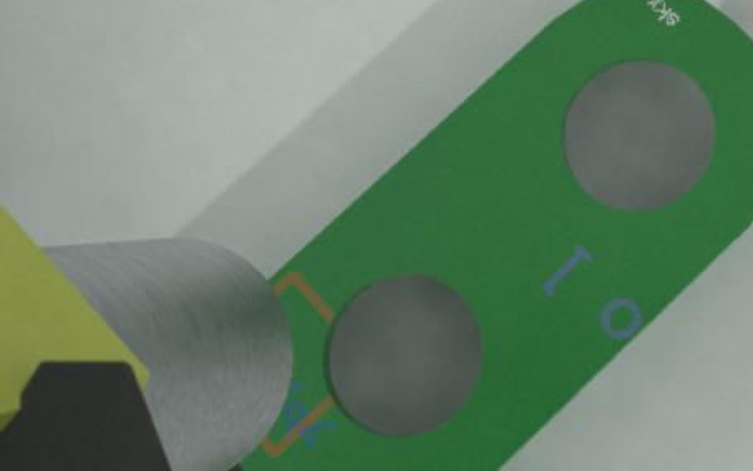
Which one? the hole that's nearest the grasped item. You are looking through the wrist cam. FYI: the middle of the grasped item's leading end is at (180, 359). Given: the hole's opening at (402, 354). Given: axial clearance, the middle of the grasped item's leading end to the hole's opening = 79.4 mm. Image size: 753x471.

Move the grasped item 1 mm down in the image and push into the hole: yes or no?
No. Tilt the grasped item's rear end 5.0° up in the image, pivoting on its leading end. Then make that move, and guide it straight in.
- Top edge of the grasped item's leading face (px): (185, 260)
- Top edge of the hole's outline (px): (407, 273)
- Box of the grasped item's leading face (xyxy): [82, 260, 277, 459]
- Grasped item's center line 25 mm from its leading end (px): (35, 398)
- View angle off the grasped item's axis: 22.6°
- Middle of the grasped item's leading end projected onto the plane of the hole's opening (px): (405, 347)
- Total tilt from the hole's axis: 5.0°
